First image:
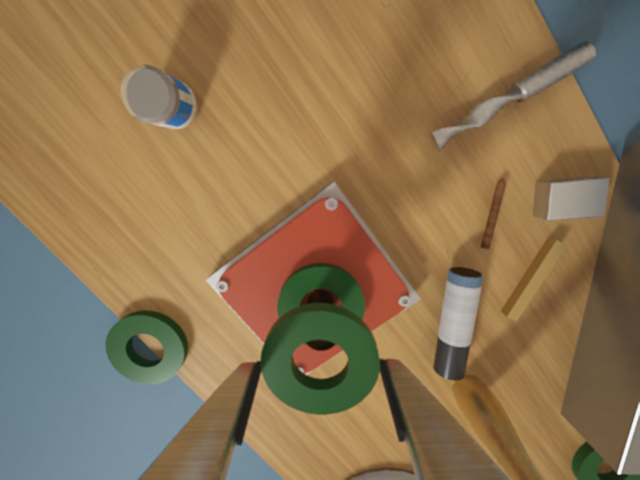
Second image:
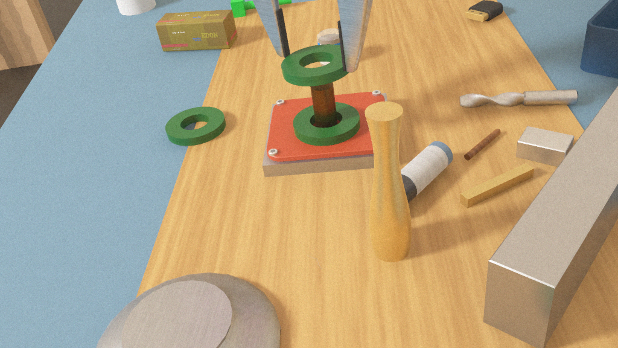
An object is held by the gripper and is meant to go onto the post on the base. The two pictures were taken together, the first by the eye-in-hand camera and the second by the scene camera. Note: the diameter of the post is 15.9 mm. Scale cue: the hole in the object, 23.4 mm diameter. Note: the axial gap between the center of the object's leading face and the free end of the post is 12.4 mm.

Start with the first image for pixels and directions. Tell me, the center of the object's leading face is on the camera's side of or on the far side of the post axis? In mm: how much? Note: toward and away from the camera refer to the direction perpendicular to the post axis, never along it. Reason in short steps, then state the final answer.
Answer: The first image: leading end at x=320, y=354, post at x=321, y=335
The second image: leading end at x=317, y=69, post at x=321, y=84
Let g be the gap along the axis, d the offset away from the first image's camera, and s the offset to the right in the first image
s ≈ -0.4 mm
In the first image it looks 7.6 mm out along the axis: 0.52 g + 0.86 d = 7.6
In the second image it looks 10.6 mm out along the axis: 0.88 g - 0.35 d - 0.31 s = 10.6
Solving: g = 12.4 mm, d = 1.3 mm
So: 1.3 mm to the far side
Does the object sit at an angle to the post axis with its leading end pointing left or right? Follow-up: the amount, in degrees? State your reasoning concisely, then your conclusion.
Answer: Leading end at x=320, y=354
10 mm back along its center line: x=319, y=370
If it were straight, that would be at x=320, y=370
The difference has a component of 1.0 px left
At about 2.56 px/mm, that's 1.0 / 2.56 = 0.4 mm
Its back end leans asin(0.4 / 10) = 2° that way, so its leading end points right
So: 2° right
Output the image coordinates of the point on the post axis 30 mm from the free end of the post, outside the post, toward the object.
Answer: x=321, y=380
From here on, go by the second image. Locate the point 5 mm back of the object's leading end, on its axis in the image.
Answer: x=316, y=62
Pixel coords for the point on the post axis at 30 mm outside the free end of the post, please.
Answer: x=316, y=44
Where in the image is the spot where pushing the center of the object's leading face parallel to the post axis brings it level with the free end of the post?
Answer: x=320, y=85
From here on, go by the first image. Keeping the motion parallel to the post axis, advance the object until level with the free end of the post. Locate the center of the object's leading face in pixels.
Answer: x=320, y=338
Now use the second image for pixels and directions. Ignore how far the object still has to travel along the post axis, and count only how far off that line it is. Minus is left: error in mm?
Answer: -1.2 mm
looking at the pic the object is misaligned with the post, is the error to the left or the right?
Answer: to the left
